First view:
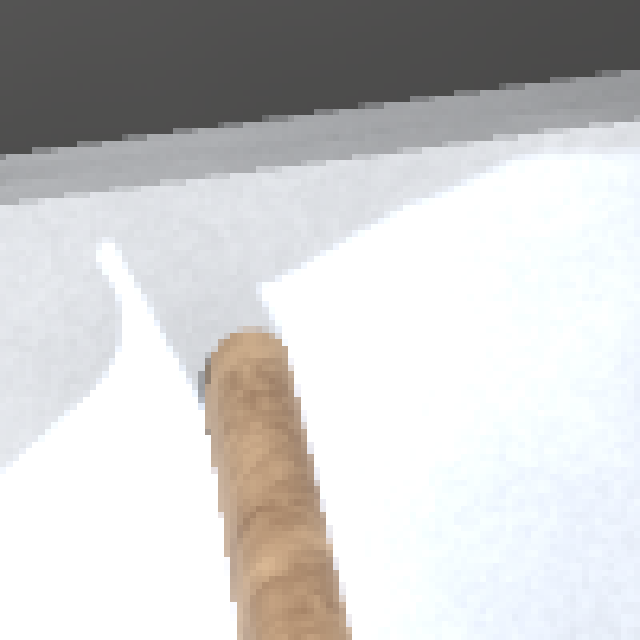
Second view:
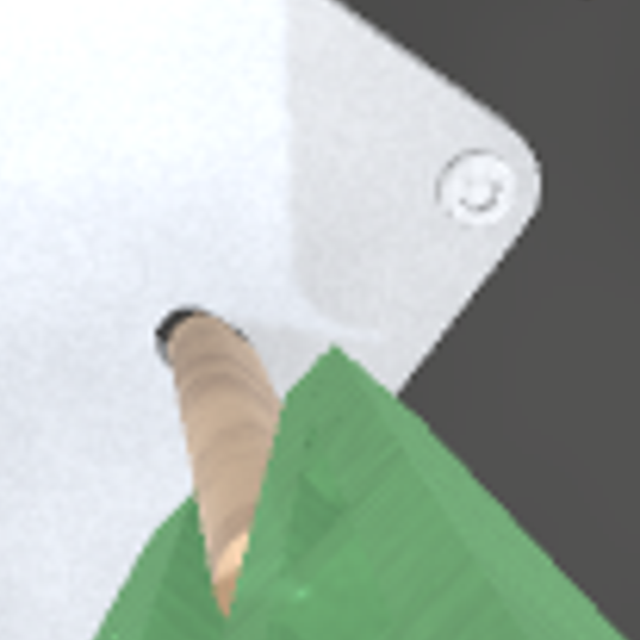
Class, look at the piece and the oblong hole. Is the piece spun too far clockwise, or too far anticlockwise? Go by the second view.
clockwise
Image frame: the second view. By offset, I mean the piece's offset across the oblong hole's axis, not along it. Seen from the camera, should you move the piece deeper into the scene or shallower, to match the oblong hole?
Shallower
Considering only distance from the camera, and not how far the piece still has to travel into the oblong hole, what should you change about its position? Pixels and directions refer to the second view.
Move it closer to the camera
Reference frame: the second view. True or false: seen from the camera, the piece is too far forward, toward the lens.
False
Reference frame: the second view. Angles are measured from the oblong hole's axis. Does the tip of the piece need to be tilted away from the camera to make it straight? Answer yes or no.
no
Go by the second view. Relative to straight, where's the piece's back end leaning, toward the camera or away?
It's leaning toward the camera.
